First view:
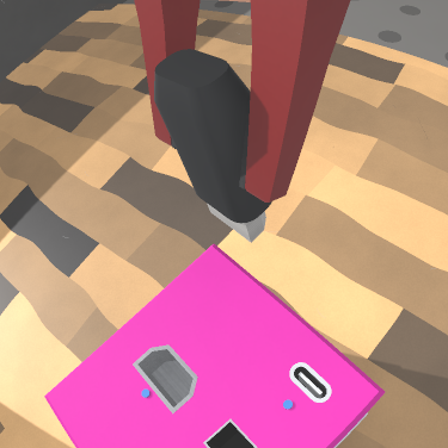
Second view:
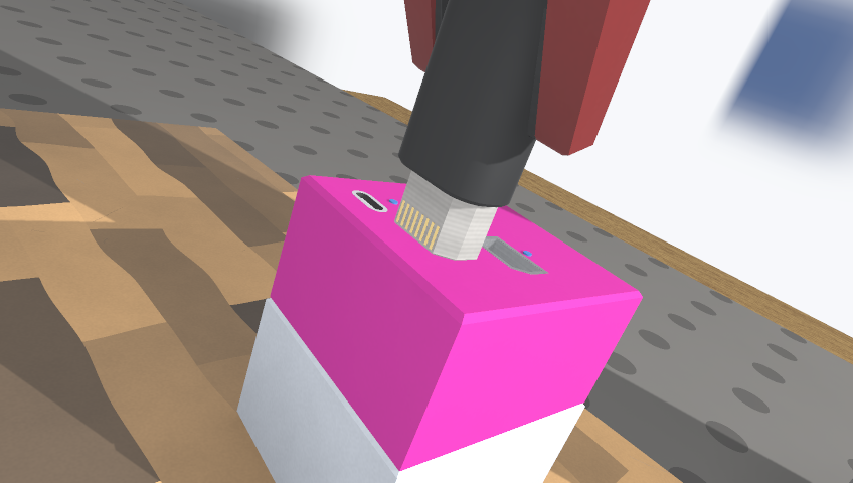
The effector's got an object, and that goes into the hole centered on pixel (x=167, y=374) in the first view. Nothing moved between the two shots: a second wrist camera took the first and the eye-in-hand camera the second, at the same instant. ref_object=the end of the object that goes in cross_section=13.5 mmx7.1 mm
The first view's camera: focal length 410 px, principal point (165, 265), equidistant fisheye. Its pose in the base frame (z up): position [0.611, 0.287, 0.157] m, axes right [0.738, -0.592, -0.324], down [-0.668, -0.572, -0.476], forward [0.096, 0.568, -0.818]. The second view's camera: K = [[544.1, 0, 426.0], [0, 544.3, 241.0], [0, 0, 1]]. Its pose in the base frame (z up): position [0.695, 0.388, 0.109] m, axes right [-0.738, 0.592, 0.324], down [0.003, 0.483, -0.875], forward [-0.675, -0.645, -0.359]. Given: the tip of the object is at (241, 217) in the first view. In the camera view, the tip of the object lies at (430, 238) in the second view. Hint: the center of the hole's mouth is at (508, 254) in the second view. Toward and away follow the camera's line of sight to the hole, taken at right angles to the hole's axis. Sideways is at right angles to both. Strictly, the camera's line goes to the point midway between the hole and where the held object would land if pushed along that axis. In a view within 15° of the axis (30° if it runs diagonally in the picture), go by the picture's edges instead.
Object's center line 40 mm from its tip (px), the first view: (193, 76)
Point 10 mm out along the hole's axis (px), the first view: (151, 362)
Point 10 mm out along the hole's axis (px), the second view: (526, 212)
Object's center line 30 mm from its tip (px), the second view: (506, 33)
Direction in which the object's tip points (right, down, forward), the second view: [-0.32, 0.88, 0.36]
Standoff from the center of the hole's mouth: 10 mm
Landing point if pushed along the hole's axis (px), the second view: (408, 296)
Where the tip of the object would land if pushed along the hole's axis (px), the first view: (248, 240)

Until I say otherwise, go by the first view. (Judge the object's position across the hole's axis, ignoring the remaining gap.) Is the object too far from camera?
Yes

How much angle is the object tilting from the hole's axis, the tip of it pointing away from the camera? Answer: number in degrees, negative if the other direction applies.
0

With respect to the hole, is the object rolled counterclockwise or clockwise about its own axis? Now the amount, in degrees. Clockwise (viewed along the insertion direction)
0 degrees

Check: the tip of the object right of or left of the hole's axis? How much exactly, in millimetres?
Right, 33 mm

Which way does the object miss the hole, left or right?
right

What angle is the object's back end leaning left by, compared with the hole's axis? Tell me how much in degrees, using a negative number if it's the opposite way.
0

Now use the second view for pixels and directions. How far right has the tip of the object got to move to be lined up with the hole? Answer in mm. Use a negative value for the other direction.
14

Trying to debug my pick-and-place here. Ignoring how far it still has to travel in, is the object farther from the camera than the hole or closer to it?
Closer

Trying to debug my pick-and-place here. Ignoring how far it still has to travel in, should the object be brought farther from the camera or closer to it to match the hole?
Farther
